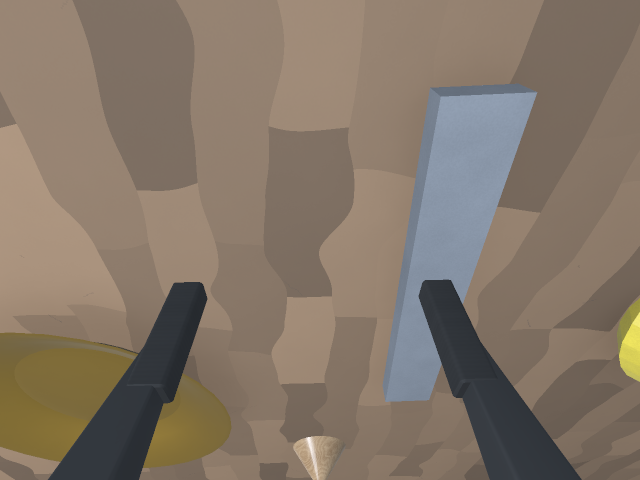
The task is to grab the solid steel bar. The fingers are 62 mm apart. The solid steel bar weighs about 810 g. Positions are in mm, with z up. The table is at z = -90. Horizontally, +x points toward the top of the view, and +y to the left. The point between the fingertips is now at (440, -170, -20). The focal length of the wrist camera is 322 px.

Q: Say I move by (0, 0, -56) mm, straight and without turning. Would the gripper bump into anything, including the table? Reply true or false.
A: false

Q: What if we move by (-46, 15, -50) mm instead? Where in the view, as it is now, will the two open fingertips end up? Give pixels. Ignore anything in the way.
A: (222, 280) and (346, 279)

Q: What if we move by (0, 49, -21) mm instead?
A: (76, 246) and (260, 244)

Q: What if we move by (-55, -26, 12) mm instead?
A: (301, 418) and (469, 414)

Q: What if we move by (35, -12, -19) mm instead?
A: (239, 146) and (468, 146)
